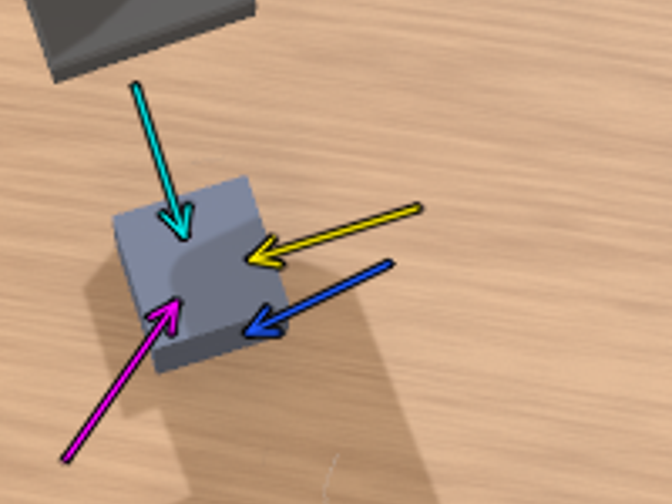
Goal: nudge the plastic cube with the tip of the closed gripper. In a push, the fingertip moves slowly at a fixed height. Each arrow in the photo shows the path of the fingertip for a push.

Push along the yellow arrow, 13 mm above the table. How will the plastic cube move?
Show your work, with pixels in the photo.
The push goes from (417, 208) to (250, 259).
In the photo, it goes mostly left.
The center of mass is at (201, 276).
The push's line passes through the center of mass.
Pushing left, through the center of mass, slides it with almost no turn.
Answer: It slides along with almost no turn.
